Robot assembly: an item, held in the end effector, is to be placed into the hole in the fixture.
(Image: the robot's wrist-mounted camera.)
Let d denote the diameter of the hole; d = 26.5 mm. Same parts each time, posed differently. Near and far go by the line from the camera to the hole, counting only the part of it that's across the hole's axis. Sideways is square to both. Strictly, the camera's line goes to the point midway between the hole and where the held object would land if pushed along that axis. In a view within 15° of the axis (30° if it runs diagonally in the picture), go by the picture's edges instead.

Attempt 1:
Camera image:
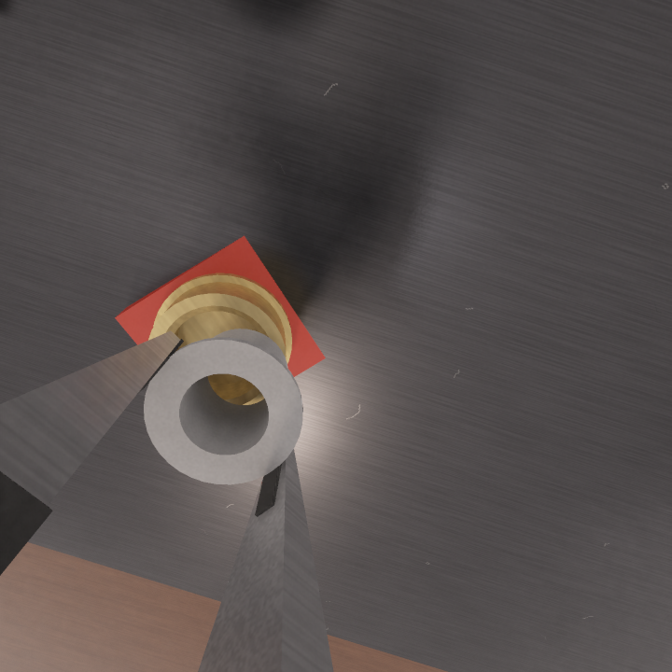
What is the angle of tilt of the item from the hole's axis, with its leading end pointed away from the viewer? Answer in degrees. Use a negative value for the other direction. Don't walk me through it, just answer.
3.2

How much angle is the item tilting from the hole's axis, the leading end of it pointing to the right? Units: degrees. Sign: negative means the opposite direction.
4.7
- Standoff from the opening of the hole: 0.0014 m

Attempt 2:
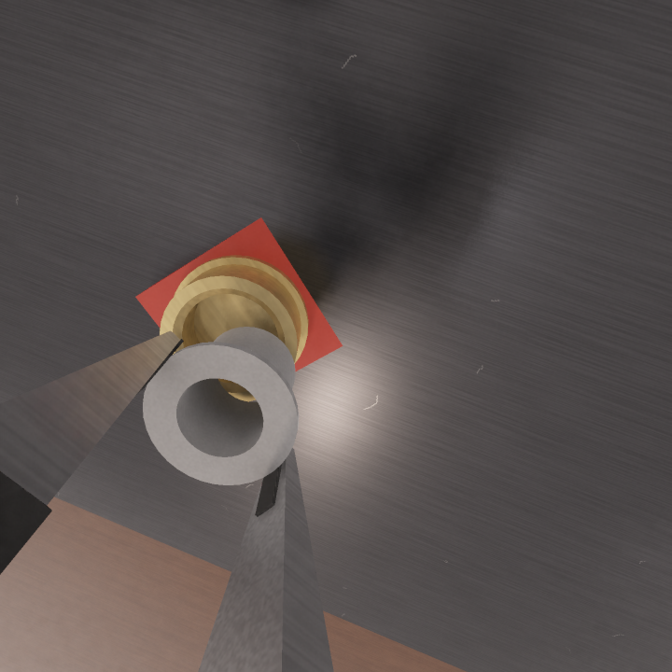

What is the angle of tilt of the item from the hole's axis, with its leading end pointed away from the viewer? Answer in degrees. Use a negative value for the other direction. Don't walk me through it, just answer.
1.3

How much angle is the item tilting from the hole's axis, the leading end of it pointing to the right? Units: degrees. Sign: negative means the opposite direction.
4.4
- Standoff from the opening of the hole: 0.0016 m

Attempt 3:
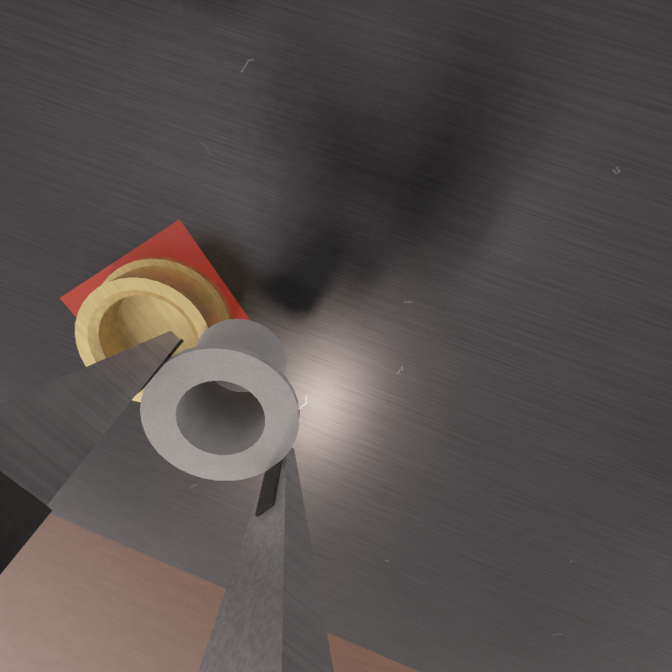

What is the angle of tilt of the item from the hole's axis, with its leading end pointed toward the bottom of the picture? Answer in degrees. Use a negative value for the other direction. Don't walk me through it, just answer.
-2.4

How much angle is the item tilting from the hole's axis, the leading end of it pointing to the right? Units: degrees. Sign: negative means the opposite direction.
-2.3
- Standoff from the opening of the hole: 0.0023 m
